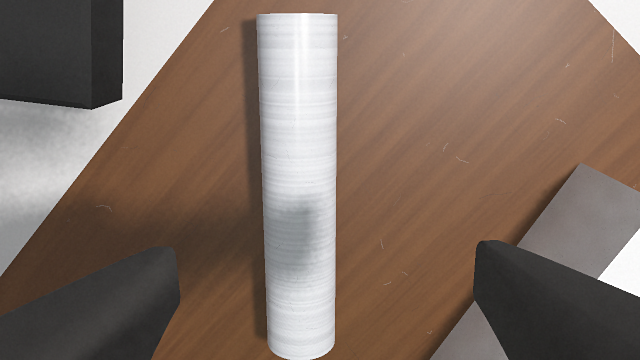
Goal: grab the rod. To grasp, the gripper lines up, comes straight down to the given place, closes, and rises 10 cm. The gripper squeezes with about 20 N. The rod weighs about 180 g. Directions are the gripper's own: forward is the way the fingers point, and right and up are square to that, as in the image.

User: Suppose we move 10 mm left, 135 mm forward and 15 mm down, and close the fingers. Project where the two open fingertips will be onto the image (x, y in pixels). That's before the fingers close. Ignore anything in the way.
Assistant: [232, 182] and [377, 179]

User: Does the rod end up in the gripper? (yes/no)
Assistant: yes

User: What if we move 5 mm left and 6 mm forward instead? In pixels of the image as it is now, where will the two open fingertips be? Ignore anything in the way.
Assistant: [166, 265] and [450, 259]

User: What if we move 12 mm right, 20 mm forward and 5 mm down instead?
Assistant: [238, 259] and [494, 254]
